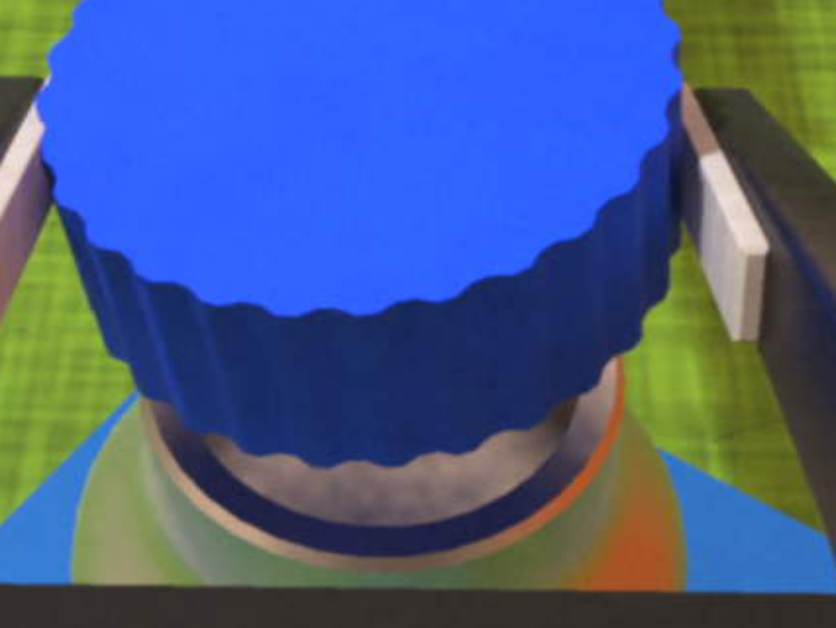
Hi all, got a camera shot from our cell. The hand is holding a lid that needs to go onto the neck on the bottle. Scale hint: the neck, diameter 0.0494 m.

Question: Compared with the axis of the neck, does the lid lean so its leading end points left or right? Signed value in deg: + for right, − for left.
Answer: +7
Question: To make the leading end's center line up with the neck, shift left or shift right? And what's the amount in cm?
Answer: 0.0 cm
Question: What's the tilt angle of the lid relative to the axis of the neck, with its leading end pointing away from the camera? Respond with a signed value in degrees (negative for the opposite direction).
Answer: +1
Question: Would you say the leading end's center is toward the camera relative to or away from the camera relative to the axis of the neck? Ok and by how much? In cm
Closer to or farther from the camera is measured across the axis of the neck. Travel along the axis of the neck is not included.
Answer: 0.0 cm
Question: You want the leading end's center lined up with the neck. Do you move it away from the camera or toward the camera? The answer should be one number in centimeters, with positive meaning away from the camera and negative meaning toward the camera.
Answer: 0.0
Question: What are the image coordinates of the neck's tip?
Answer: (382, 359)
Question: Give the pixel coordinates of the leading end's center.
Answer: (380, 223)
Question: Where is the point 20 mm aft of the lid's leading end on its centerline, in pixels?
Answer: (355, 66)
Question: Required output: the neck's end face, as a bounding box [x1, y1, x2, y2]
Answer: [147, 191, 614, 557]
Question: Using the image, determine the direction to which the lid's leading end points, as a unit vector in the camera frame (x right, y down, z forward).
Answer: [0.10, 0.69, 0.71]
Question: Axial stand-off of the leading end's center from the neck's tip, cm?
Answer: 2.0 cm
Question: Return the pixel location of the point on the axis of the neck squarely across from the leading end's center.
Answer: (383, 221)
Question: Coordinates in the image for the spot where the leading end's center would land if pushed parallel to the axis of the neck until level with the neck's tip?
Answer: (379, 360)
